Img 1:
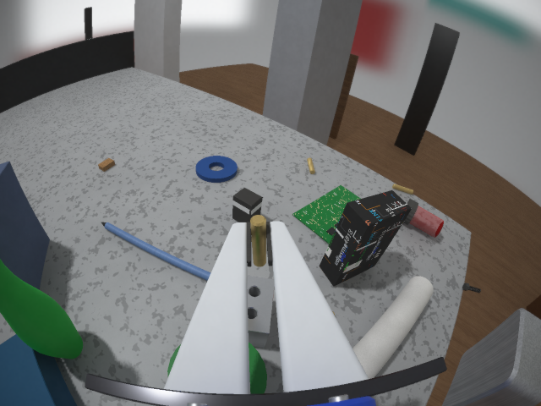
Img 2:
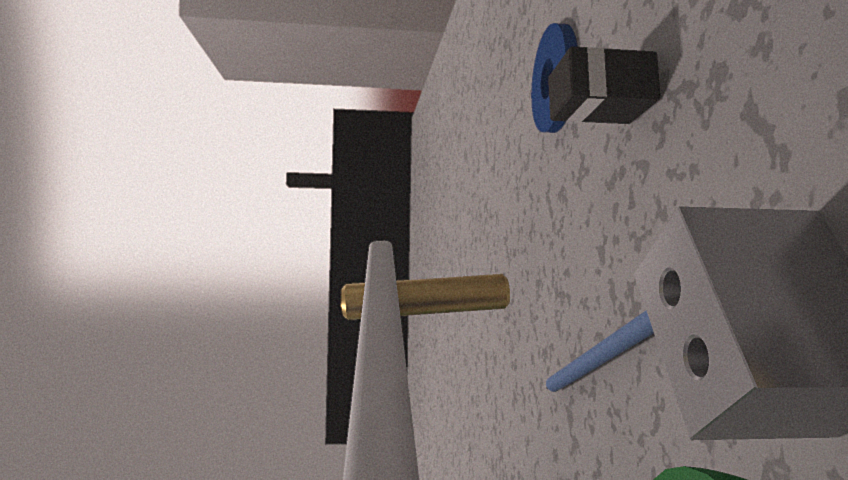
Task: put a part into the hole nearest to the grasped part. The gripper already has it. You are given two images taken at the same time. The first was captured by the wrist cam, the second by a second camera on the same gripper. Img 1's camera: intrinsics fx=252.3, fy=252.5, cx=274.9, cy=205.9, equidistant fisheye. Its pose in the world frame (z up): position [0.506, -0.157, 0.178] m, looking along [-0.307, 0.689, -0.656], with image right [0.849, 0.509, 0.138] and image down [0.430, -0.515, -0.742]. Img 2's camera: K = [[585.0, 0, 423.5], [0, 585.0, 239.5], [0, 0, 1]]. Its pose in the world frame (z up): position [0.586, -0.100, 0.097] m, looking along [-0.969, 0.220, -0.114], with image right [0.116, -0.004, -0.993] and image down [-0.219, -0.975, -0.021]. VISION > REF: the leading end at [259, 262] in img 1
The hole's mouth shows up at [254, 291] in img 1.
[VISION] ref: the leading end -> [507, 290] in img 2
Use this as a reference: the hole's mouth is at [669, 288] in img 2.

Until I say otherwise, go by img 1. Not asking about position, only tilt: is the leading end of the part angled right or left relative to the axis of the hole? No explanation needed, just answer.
Right
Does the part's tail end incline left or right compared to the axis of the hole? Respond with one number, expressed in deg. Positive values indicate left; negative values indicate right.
6
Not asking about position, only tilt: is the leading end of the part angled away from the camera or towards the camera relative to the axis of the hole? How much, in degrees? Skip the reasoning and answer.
Away, 1 degree
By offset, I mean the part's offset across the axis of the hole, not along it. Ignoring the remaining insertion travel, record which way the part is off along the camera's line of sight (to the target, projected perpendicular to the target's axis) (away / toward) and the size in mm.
Toward, 1 mm
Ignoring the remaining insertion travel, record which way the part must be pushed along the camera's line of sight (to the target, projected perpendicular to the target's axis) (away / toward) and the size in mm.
Away, 1 mm
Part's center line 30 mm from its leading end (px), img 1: [258, 223]
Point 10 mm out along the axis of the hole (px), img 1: [255, 283]
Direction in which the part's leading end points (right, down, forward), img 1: [-0.03, 0.74, 0.67]
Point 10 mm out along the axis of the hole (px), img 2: [624, 287]
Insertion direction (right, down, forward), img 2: [0.99, 0.02, 0.11]
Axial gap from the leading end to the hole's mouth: 35 mm
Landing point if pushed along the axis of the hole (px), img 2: [672, 292]
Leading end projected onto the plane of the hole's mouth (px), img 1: [254, 293]
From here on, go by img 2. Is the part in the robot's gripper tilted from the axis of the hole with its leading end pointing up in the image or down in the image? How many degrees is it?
Up, 5 degrees
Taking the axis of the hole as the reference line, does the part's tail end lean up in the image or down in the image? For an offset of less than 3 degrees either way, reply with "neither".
Down
